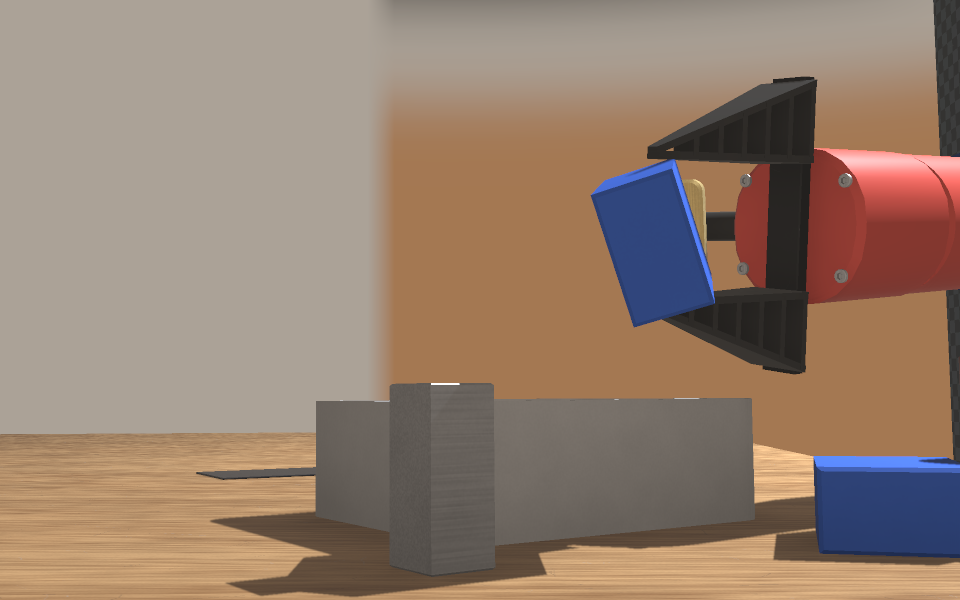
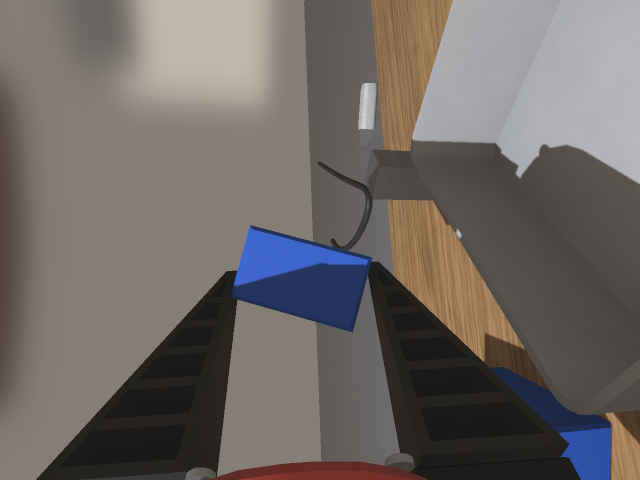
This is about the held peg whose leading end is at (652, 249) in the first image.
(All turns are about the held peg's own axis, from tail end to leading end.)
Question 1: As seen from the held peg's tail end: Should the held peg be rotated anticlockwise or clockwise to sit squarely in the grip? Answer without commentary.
Anticlockwise
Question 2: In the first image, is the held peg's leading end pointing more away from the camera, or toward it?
Toward
